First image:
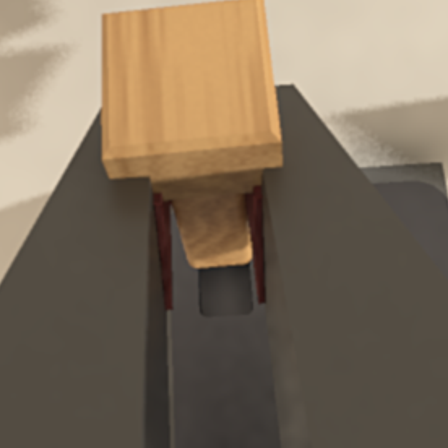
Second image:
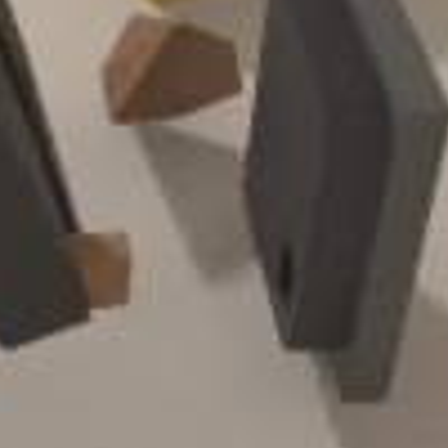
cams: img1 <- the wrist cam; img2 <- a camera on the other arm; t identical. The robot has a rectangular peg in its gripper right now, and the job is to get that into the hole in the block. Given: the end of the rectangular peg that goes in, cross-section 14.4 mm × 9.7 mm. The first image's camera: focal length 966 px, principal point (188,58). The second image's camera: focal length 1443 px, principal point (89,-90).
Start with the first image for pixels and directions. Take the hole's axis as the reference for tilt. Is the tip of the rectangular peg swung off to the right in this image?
Yes.
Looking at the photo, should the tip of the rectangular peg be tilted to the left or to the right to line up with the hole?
To the left.
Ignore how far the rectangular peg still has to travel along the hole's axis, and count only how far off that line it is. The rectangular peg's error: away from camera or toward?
Toward the camera.
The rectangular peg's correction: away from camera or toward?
Away from the camera.
